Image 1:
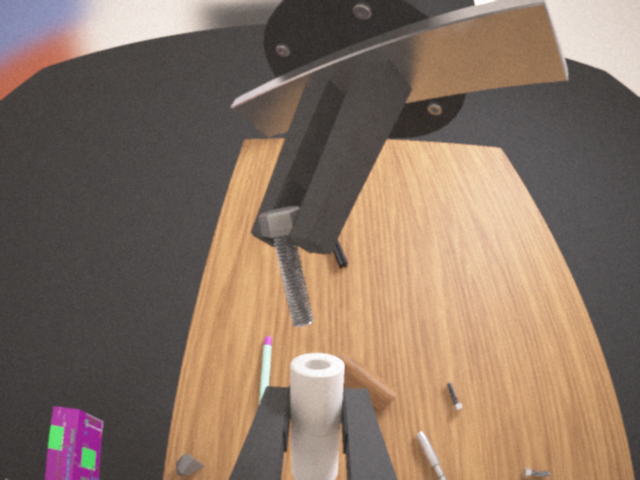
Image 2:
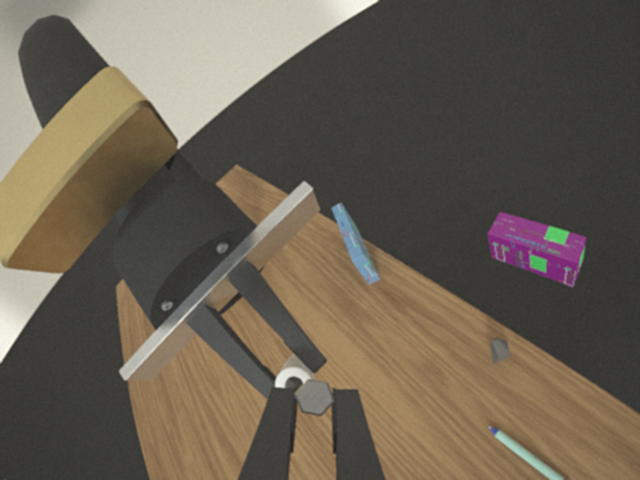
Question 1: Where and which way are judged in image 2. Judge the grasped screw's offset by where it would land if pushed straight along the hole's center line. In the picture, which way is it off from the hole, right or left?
right
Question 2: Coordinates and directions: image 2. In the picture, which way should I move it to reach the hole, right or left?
left
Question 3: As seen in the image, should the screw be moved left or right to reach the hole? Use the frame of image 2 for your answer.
Left
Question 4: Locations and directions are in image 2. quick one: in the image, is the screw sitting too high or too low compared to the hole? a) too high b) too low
b
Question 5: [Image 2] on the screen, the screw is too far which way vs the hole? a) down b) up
a
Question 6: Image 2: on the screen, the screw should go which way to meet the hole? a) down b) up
b
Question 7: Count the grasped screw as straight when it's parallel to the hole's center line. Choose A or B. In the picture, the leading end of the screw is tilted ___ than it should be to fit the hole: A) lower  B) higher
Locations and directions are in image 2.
A
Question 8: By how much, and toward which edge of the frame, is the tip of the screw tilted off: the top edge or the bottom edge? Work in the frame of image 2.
13° toward the bottom edge
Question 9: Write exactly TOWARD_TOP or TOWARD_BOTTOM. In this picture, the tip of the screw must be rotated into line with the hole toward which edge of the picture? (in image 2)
TOWARD_TOP
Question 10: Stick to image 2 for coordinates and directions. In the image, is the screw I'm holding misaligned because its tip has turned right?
No
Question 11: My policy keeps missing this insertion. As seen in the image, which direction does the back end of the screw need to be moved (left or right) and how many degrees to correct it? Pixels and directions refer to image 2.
Left, 3 degrees
